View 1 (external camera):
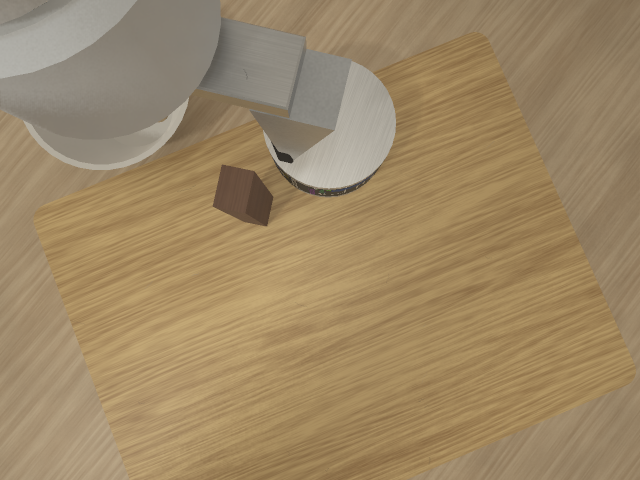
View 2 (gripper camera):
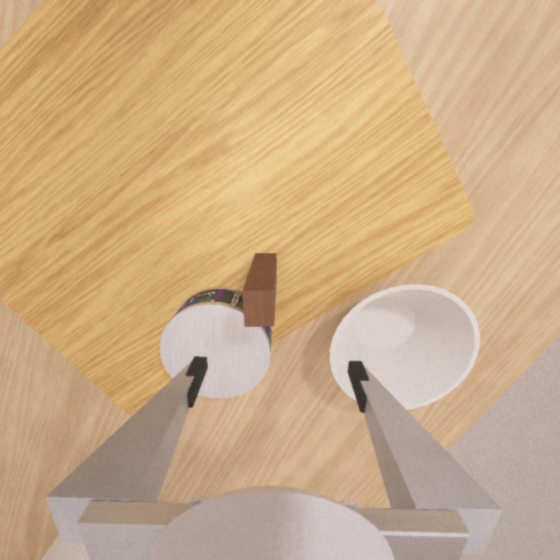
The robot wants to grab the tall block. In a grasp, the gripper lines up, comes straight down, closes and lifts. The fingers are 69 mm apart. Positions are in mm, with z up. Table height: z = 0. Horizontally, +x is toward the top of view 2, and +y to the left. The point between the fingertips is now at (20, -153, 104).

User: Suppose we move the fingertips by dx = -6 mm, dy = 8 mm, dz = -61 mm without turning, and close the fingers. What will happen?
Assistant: The fingers miss it, and close on air.
